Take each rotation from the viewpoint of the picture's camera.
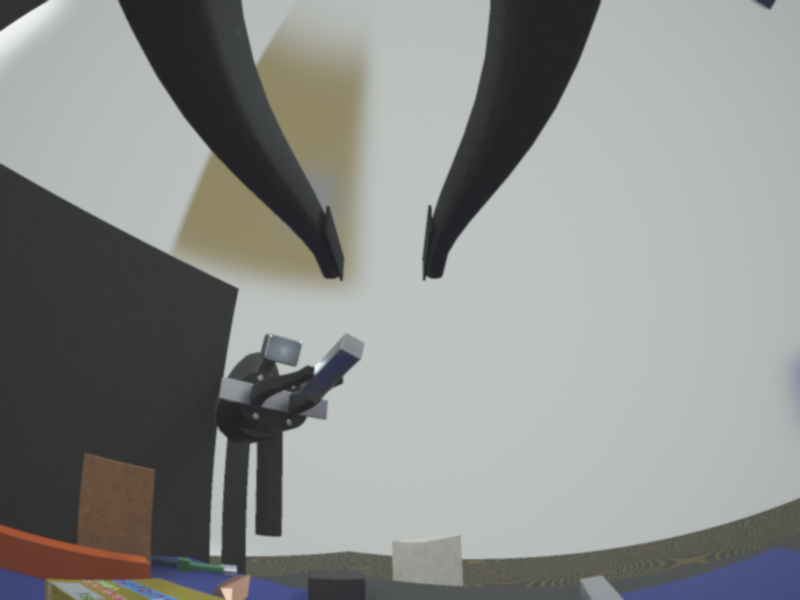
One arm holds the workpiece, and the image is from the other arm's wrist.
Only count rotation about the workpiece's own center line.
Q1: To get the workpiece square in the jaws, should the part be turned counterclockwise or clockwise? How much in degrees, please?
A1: counterclockwise, 17°
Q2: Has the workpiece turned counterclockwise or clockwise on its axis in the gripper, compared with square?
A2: clockwise
